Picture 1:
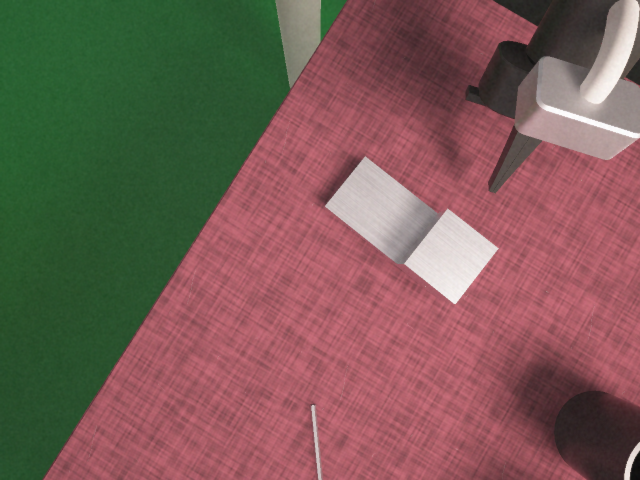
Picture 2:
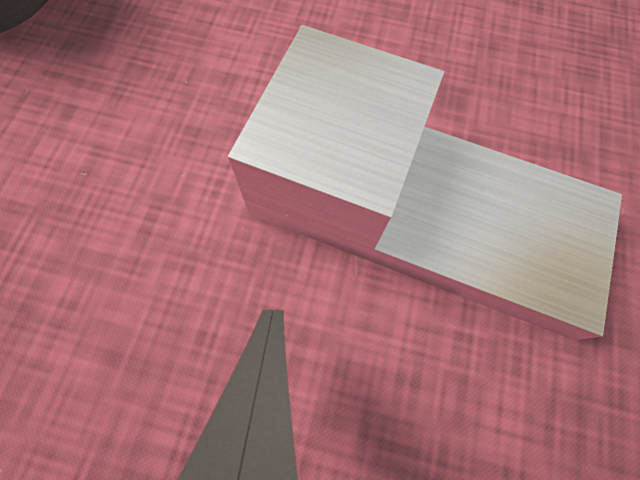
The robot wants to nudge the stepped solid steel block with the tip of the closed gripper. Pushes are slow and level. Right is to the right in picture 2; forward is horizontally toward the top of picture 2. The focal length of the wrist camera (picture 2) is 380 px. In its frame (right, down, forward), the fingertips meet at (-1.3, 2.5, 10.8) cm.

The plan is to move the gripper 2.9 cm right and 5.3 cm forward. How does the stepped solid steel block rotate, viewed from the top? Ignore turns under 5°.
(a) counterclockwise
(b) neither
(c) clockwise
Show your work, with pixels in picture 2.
The push goes from (273, 328) to (368, 166).
In picture 2, it goes mostly up.
The center of mass is at (392, 177). Projected to the push's height, it's at (402, 155).
The push's line passes left of the center of mass.
Pushing up, left of the center of mass, turns it clockwise.
Answer: c
